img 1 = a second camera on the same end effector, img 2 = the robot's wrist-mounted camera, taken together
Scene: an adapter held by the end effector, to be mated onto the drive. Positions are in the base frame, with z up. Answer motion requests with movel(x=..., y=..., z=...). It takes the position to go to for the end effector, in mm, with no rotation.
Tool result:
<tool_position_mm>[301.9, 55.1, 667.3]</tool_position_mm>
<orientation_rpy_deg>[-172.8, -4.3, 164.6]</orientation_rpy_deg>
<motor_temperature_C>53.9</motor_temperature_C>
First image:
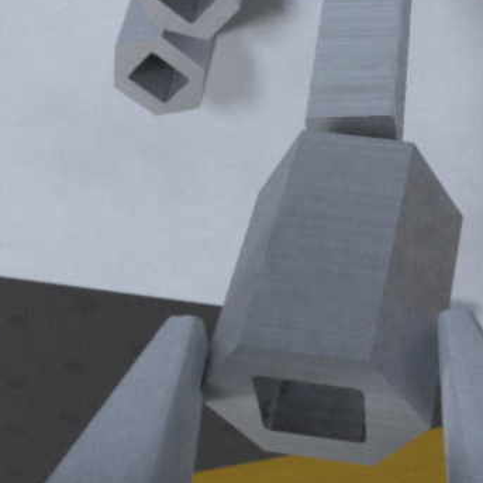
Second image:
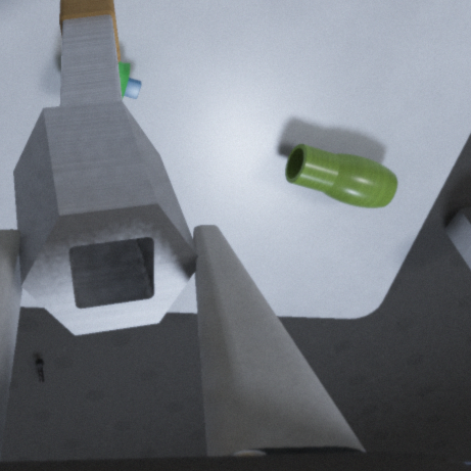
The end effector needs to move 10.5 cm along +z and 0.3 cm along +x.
movel(x=304.9, y=55.1, z=772.3)
